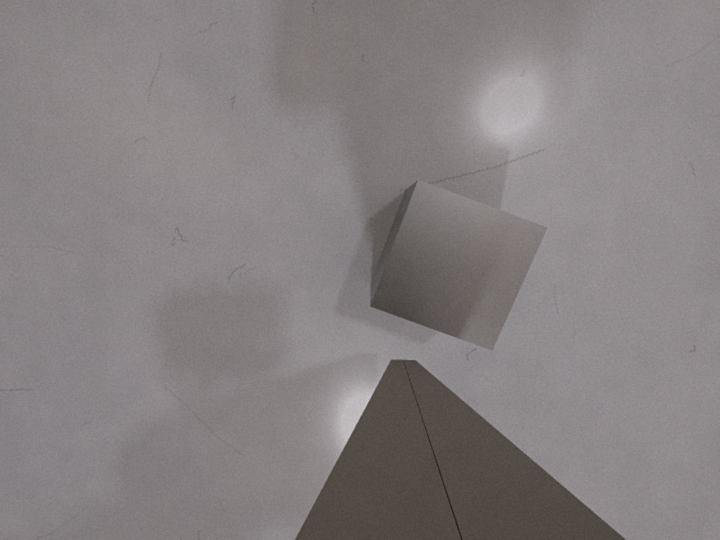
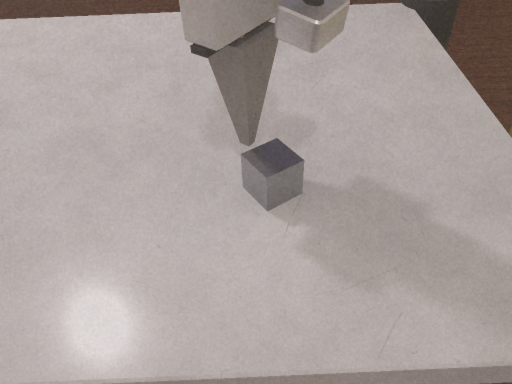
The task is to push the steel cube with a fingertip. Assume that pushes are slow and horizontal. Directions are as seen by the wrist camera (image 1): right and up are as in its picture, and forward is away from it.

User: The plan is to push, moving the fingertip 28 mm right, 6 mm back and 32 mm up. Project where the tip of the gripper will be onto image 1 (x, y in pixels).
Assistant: [493, 276]

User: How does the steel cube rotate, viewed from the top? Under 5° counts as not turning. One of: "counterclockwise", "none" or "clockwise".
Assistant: counterclockwise
